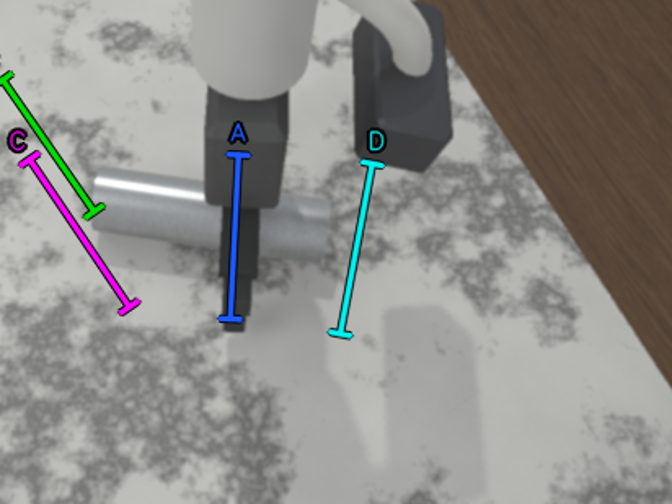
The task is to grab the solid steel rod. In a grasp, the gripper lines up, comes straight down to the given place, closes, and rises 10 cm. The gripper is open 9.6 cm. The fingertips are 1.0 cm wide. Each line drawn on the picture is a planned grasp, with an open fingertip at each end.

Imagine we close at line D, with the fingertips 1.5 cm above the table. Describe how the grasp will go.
The fingers miss it, and close on air.
